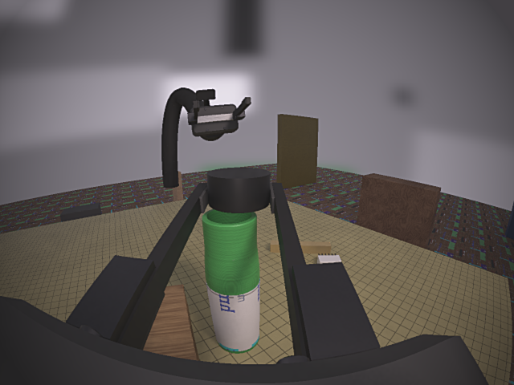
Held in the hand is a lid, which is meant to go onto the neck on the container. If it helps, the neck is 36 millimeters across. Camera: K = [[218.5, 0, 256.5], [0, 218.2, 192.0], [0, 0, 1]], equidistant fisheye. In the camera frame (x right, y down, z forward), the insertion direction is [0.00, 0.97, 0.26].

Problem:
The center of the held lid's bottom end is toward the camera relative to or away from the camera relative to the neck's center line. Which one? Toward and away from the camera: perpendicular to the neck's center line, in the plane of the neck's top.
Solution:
away
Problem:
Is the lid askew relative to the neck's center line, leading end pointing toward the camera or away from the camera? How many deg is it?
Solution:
0 deg
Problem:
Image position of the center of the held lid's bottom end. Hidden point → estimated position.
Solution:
(239, 202)
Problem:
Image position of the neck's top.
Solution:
(229, 214)
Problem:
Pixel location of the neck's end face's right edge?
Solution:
(255, 213)
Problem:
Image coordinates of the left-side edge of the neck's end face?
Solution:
(203, 215)
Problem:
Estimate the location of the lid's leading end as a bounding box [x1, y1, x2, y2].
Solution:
[208, 194, 269, 213]
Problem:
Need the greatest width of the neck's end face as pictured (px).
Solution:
53
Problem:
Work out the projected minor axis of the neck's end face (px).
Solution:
19
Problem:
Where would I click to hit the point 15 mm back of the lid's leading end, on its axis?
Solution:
(238, 180)
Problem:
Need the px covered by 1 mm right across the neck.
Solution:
1.5
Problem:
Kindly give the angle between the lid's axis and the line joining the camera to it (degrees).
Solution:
72
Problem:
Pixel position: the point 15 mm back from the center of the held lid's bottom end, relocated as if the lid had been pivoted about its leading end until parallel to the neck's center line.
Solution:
(238, 180)
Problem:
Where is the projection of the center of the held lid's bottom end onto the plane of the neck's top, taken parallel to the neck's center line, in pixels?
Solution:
(239, 212)
